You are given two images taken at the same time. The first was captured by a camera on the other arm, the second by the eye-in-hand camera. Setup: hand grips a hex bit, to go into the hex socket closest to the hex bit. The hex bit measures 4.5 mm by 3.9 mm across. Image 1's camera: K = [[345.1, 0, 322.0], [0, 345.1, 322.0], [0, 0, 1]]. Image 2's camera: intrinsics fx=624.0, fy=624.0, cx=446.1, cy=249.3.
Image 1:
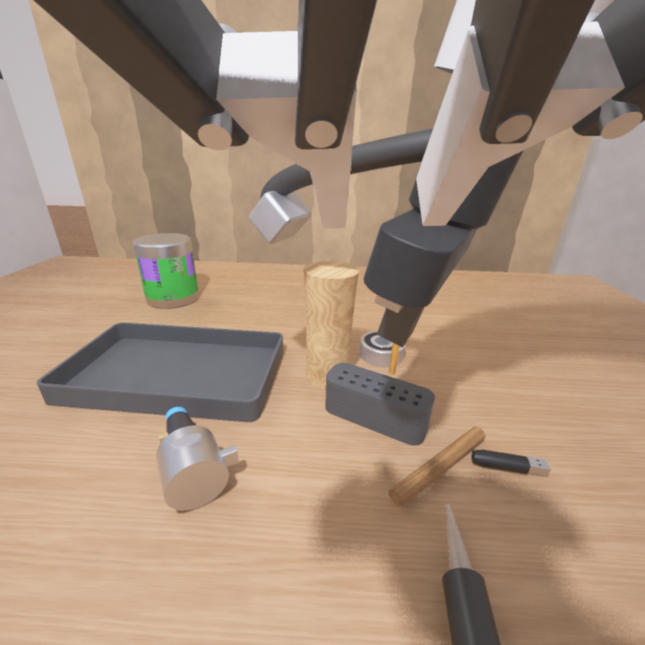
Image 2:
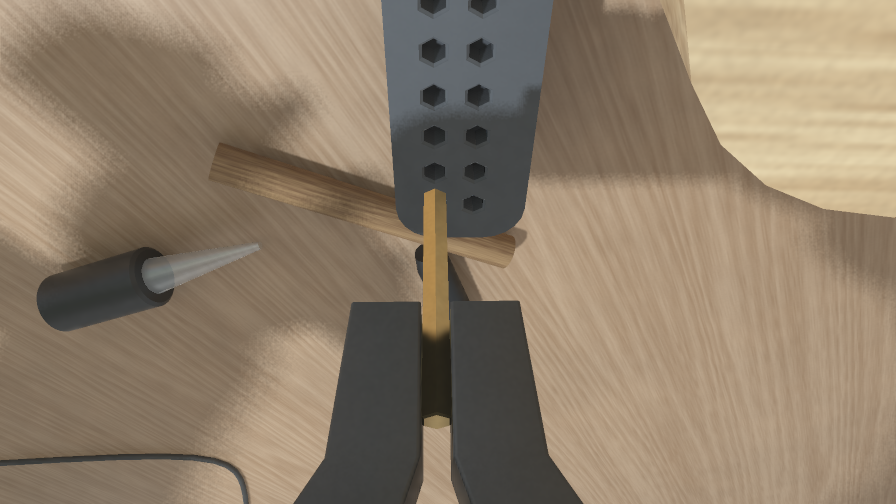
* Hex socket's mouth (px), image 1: (389, 393)
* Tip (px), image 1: (392, 373)
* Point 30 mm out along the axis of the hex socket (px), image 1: (394, 357)
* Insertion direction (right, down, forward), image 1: [-0.02, 0.89, 0.45]
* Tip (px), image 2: (434, 196)
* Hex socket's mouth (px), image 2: (434, 137)
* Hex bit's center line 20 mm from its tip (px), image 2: (435, 282)
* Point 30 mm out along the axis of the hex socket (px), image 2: (435, 247)
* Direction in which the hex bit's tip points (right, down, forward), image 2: [-0.02, -0.73, 0.68]
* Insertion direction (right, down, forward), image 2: [-0.02, -0.73, 0.68]
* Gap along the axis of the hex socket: 17.5 mm
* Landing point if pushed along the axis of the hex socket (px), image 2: (434, 137)
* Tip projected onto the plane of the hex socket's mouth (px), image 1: (389, 393)
